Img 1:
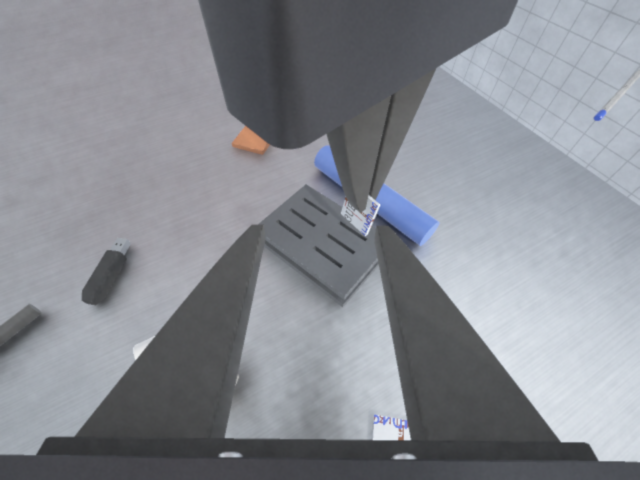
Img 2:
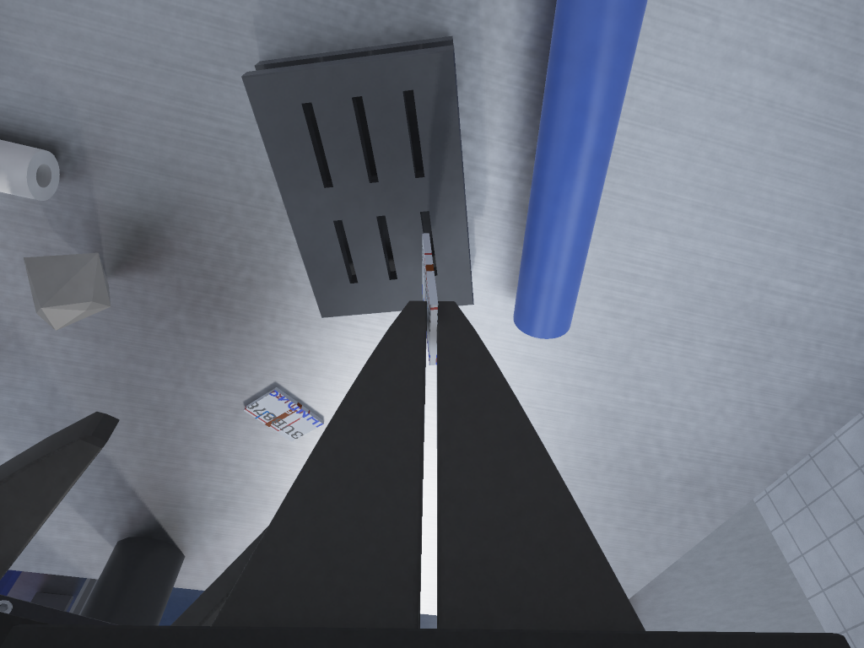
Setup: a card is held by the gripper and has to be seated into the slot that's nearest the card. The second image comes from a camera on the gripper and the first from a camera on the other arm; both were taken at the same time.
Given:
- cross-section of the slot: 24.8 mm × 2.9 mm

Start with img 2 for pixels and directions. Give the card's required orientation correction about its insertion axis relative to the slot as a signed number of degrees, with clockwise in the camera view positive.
-7.1°
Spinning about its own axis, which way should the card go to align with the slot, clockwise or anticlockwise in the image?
It should go anticlockwise.
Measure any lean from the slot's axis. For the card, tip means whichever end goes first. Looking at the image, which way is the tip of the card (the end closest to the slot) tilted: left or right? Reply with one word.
left
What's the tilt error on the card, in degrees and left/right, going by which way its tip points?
4.9° left
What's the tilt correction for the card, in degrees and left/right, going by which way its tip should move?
4.9° right
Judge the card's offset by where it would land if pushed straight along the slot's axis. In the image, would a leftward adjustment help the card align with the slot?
No
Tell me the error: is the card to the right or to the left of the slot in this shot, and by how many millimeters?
To the left, 1.0 millimeters
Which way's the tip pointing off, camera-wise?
Toward the camera.
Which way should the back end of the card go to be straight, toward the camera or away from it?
Toward the camera, by 4.8°.
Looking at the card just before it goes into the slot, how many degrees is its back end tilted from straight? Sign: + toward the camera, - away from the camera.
-4.8°
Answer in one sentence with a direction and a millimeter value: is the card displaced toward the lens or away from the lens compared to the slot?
It is displaced 1.1 mm away from the lens.
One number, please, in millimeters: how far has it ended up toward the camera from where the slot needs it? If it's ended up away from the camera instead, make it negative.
-1.1 mm
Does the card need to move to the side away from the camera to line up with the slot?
No
